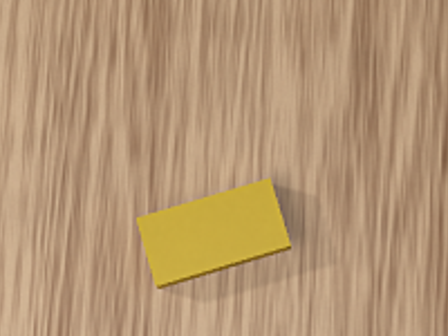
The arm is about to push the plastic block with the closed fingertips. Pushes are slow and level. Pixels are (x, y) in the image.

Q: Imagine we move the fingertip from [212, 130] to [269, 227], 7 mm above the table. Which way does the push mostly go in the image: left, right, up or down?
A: down

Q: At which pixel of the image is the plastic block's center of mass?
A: [214, 233]

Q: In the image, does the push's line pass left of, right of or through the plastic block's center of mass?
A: Right of it

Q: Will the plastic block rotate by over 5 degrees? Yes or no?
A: Yes
